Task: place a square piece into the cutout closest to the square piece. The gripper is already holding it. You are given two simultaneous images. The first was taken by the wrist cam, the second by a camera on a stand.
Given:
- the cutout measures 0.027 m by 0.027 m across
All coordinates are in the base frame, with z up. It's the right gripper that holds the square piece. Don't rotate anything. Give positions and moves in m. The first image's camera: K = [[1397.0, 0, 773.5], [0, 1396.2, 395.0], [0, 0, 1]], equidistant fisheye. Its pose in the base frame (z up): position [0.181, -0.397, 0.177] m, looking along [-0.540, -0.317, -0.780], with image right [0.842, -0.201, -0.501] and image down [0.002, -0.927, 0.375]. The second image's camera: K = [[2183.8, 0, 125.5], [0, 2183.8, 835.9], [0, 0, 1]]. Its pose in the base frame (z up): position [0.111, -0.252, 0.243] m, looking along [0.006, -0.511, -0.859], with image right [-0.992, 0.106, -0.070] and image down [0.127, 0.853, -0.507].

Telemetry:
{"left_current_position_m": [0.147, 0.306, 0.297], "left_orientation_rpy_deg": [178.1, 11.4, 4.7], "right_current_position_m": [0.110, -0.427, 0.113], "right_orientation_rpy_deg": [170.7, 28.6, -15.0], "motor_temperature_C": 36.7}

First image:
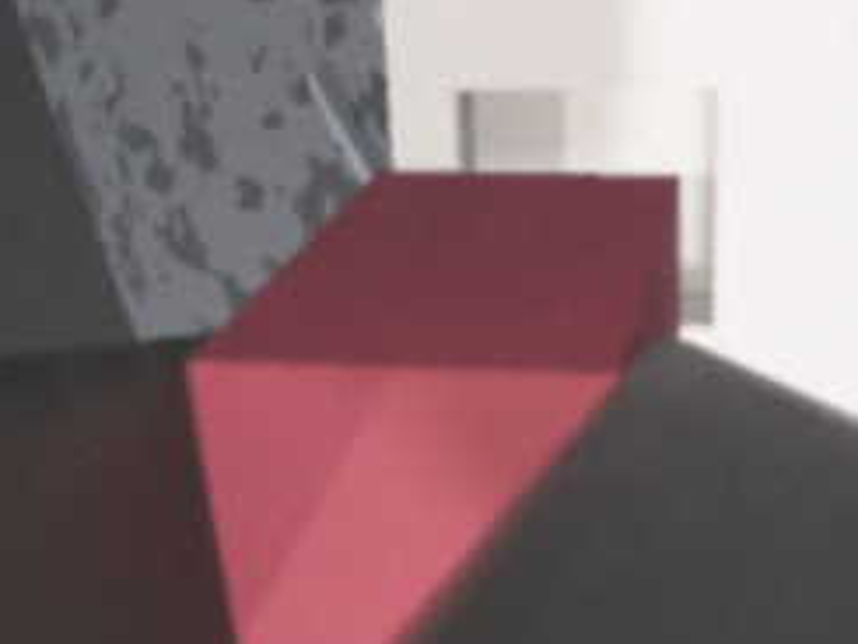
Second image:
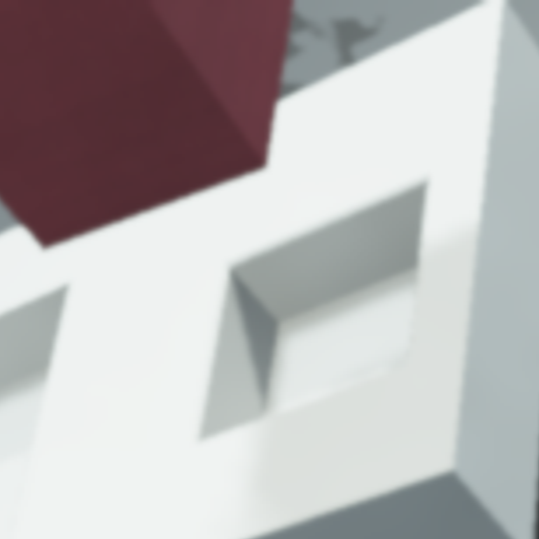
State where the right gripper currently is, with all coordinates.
[0.110, -0.427, 0.113]
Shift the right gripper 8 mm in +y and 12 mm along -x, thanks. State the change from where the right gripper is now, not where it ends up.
[-0.012, 0.008, 0.000]
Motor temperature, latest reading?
36.7 C
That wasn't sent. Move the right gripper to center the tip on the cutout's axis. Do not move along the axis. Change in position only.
[0.002, -0.002, -0.002]
